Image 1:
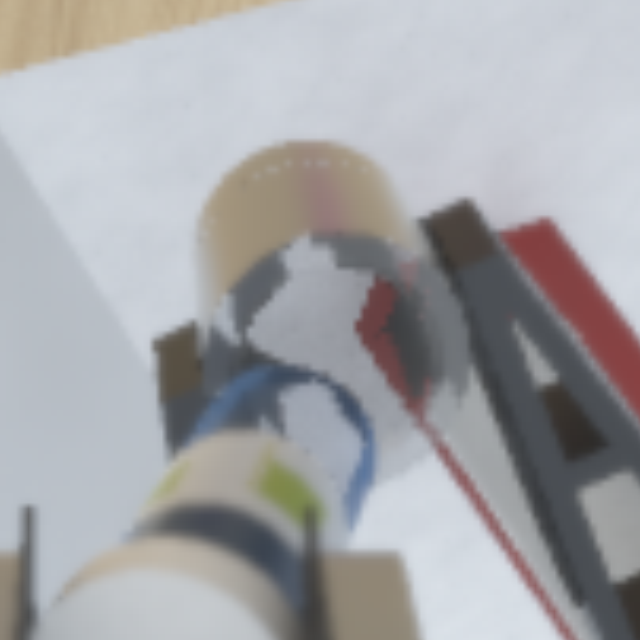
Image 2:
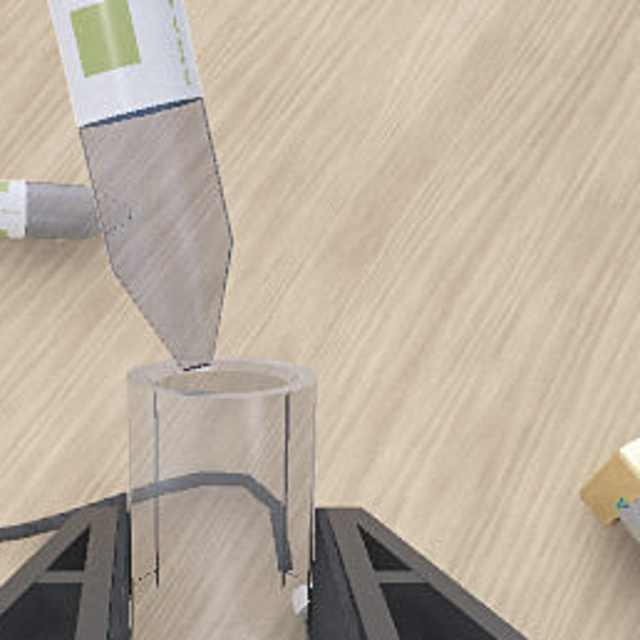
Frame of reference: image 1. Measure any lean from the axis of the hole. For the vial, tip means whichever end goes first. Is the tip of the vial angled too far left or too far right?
Too far right

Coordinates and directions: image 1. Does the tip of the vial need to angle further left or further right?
Further left

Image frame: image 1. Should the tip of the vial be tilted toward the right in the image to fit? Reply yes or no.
no

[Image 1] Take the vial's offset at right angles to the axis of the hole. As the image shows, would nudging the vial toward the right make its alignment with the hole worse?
No

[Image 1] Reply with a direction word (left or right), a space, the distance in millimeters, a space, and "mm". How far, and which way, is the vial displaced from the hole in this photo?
left 2.7 mm

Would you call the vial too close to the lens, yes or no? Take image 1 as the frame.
No

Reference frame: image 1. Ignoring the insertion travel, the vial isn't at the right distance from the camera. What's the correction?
Bring it closer to the camera.

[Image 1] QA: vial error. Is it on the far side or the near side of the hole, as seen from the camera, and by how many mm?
Far side, 2.0 mm
